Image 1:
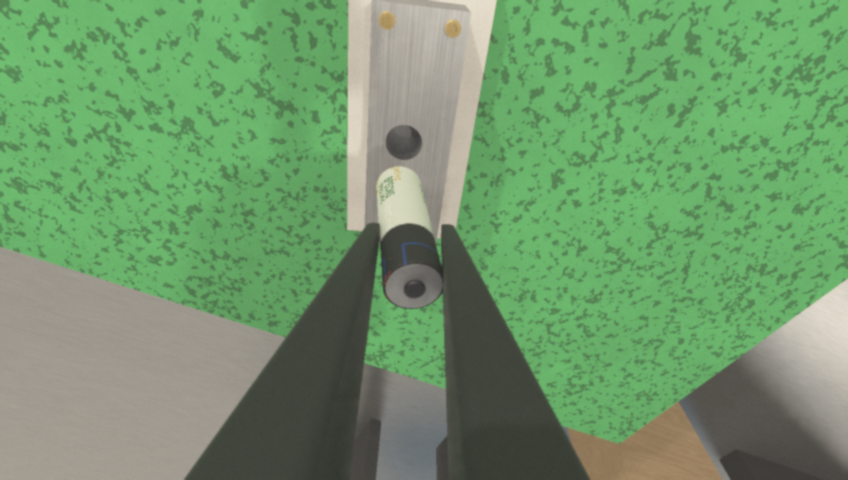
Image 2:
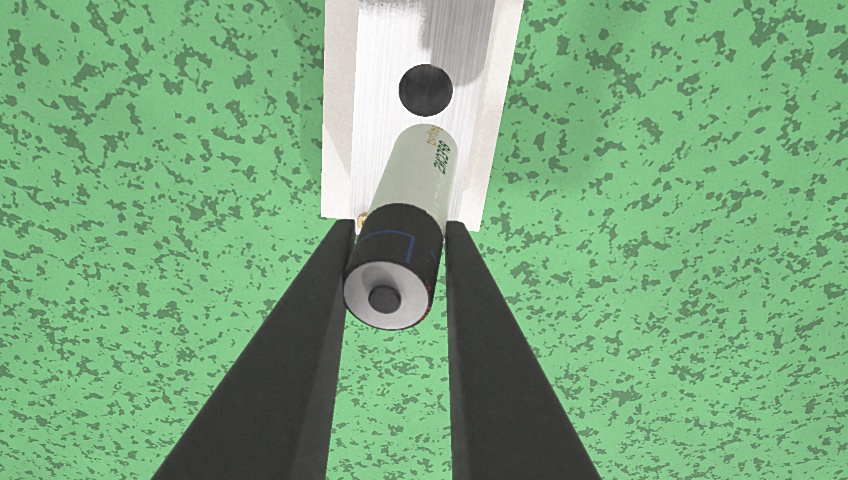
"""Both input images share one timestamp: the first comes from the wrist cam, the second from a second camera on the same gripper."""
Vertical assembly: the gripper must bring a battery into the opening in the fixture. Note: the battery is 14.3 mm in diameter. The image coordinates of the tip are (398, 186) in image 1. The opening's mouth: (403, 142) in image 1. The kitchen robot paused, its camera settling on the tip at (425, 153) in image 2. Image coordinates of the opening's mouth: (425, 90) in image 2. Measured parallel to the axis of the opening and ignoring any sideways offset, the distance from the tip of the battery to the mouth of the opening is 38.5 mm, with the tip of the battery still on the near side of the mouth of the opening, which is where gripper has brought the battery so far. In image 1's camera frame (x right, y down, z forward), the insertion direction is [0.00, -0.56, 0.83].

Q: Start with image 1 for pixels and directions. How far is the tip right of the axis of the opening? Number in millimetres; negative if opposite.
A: 0
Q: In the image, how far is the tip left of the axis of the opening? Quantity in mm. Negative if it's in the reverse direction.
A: 0
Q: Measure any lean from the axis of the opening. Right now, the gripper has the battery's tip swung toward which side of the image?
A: Left
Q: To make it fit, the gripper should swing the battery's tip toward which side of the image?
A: Right
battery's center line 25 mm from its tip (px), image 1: (405, 227)
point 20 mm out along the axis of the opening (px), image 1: (401, 163)
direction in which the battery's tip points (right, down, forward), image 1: [-0.12, -0.56, 0.82]
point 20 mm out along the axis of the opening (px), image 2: (425, 120)
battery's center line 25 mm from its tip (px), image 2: (409, 212)
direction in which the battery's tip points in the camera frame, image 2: [0.13, -0.55, 0.82]
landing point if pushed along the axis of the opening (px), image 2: (425, 91)
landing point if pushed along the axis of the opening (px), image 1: (403, 142)
